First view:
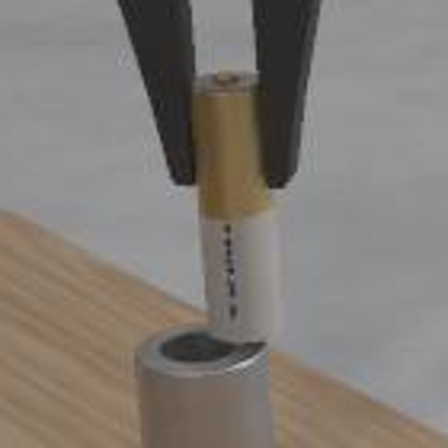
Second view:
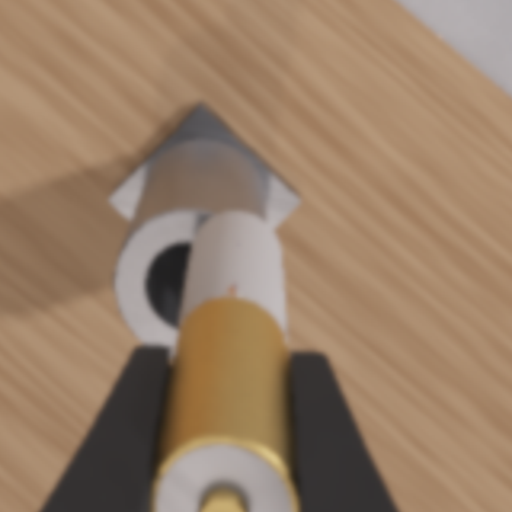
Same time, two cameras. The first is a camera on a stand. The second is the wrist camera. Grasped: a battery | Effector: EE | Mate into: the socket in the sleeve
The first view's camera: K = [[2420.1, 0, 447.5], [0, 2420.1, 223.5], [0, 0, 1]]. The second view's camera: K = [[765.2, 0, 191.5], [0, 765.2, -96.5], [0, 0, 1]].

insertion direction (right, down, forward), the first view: [0.04, 0.94, 0.35]
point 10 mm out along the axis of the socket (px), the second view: (185, 323)
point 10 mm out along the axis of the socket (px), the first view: (195, 298)

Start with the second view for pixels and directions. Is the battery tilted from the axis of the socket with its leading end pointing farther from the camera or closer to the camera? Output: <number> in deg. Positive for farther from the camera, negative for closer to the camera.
0.7
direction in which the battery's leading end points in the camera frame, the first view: [0.04, 0.94, 0.34]

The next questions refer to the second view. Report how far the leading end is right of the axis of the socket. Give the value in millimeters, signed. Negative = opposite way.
6.7

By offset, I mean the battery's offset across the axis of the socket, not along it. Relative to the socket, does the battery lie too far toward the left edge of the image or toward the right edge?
It lies too far toward the right edge.
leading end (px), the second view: (236, 254)
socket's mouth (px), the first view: (199, 347)
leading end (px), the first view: (245, 330)
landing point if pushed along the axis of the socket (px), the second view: (236, 250)
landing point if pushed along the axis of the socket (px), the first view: (246, 335)
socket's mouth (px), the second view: (190, 286)
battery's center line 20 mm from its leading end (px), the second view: (232, 327)

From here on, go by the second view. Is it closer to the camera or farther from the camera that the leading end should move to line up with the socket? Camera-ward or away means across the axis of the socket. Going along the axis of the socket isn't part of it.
farther

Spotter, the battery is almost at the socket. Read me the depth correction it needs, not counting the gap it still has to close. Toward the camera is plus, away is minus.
-7.0 mm
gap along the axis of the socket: 1.1 mm
